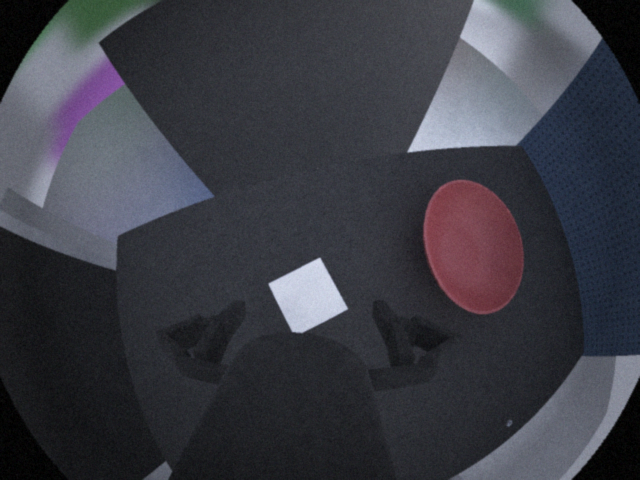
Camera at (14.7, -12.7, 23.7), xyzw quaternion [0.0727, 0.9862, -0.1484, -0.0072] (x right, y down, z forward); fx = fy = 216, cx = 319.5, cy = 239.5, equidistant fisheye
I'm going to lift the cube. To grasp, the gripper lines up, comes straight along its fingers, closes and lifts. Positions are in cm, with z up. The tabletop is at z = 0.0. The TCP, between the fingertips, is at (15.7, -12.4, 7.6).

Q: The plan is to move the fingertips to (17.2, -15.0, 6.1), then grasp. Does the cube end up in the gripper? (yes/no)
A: no

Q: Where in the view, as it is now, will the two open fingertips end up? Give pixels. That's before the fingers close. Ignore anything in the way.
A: (233, 279) and (346, 280)
